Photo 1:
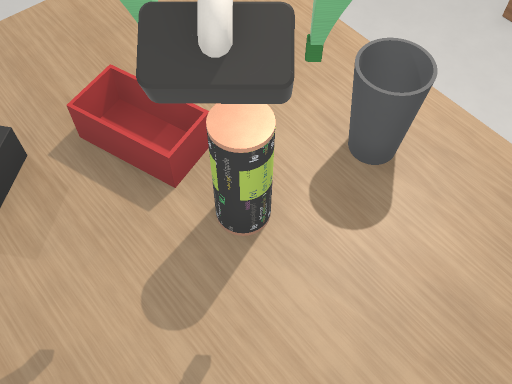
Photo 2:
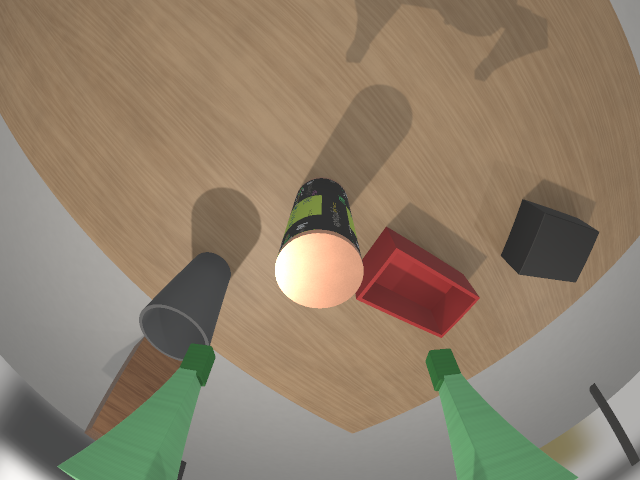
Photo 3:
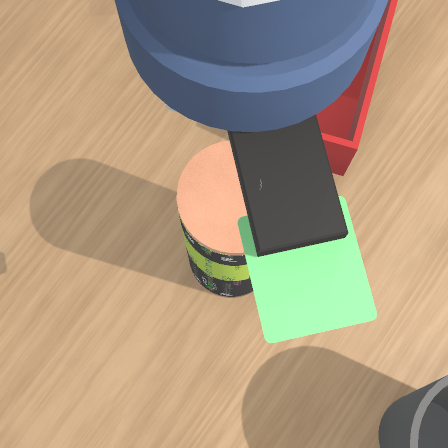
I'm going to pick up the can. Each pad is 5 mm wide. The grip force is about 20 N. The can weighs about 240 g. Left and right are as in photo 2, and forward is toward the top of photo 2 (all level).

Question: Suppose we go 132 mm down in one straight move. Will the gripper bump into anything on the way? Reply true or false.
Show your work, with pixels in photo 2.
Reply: Path of the gripper's tip: [320, 359] to [323, 229]
Height above the table: 200 mm to 68 mm
Nothing is in the way.
Answer: false
